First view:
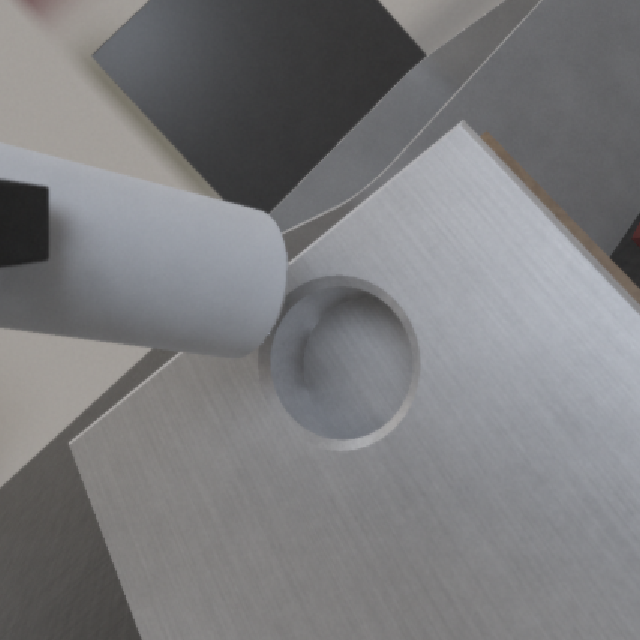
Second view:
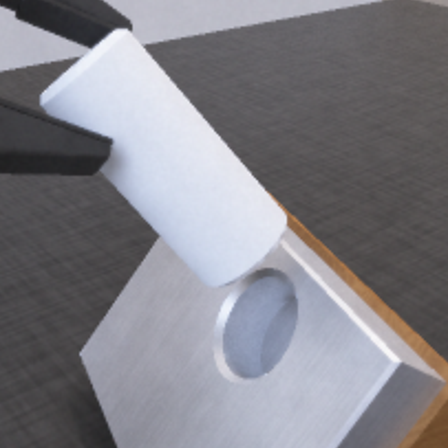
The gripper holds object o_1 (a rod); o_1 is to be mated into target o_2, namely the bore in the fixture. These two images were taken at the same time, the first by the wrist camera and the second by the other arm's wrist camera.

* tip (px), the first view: (248, 284)
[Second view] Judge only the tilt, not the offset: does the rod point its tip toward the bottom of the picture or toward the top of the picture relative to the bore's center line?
down
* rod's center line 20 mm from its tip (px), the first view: (159, 267)
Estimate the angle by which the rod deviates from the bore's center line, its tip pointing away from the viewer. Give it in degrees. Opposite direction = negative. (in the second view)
-15
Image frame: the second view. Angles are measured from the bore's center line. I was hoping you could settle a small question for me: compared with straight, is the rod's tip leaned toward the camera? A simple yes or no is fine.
Yes
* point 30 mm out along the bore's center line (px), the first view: (261, 347)
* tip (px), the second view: (248, 253)
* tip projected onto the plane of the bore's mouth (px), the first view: (283, 295)
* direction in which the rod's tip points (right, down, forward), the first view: [0.86, 0.20, 0.47]
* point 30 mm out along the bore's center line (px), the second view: (174, 289)
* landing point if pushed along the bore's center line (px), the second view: (286, 272)
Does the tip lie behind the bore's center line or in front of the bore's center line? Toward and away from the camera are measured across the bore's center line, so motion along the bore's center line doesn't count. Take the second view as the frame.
in front
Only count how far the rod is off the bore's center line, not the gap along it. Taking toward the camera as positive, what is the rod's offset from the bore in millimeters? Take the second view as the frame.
3.5 mm
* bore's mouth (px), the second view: (253, 324)
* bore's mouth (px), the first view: (333, 360)
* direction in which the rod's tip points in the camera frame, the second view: [0.63, 0.73, 0.25]
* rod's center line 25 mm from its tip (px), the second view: (191, 188)
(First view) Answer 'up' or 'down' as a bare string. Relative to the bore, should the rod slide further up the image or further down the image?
down
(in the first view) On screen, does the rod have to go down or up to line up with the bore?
Down
